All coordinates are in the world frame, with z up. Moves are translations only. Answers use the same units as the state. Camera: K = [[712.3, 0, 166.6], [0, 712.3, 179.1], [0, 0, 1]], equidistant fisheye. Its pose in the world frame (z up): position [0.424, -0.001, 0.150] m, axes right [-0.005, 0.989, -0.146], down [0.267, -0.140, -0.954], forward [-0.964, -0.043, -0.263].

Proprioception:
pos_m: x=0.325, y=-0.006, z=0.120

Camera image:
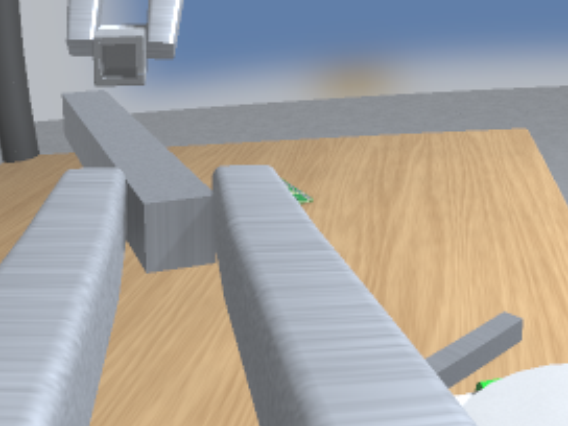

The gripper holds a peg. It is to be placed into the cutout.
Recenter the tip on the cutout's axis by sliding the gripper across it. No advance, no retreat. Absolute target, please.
x=0.325, y=0.000, z=0.123
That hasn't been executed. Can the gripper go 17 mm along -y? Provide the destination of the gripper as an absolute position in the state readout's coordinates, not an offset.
x=0.325, y=-0.023, z=0.120
